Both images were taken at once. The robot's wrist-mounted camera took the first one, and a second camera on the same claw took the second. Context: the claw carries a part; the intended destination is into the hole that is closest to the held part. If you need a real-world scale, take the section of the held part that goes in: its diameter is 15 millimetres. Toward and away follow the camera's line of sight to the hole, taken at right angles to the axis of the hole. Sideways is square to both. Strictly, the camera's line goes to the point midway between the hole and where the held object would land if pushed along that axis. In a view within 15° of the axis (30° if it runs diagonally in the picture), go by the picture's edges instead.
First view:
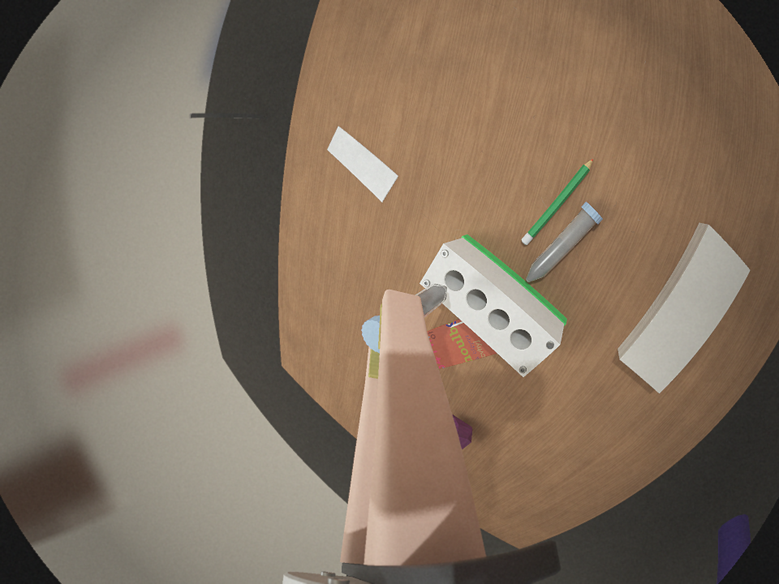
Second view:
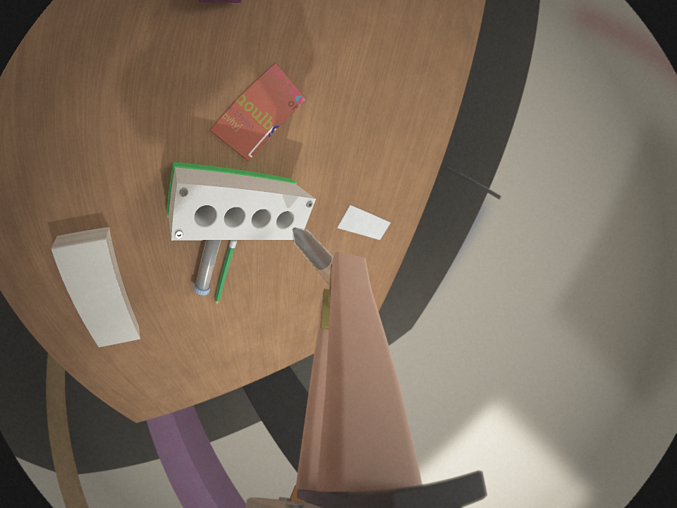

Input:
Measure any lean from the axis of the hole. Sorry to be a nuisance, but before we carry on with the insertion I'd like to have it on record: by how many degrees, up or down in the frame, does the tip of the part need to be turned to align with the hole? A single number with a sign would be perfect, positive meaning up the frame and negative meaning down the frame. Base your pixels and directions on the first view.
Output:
-2°
